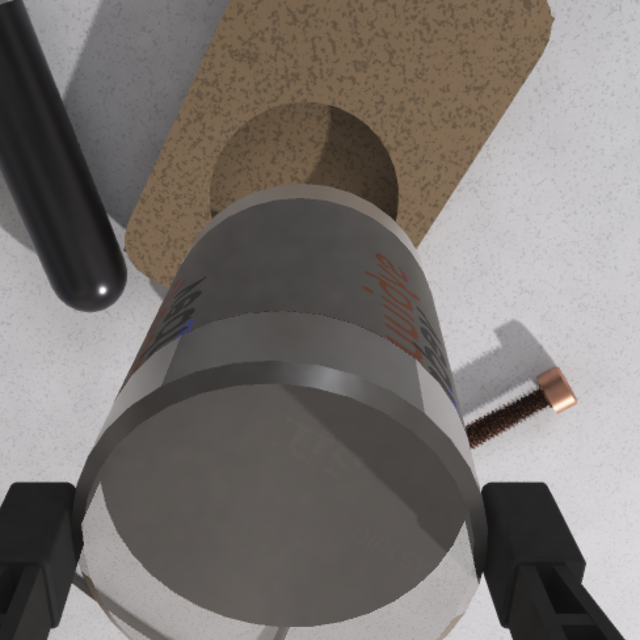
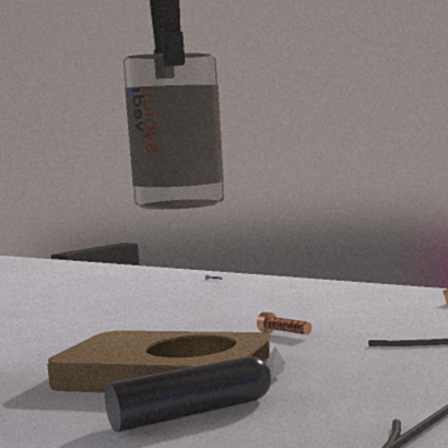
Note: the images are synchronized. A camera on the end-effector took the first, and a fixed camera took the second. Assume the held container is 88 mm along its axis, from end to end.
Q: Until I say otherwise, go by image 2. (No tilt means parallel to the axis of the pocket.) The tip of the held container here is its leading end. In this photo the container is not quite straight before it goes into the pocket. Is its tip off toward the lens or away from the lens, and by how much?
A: Away from the lens, 2°
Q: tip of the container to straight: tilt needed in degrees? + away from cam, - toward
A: -2°
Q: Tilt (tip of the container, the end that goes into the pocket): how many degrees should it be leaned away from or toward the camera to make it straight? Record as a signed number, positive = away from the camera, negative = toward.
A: -2°
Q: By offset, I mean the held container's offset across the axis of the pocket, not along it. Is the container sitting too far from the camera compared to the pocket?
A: No
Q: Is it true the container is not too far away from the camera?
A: Yes
